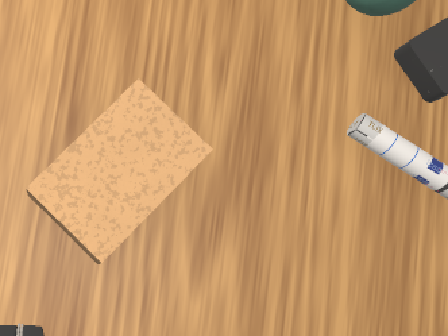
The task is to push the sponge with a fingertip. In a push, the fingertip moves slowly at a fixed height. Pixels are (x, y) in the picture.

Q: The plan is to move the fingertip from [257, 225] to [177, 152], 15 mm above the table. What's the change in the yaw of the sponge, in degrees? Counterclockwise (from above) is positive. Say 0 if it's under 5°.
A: 16
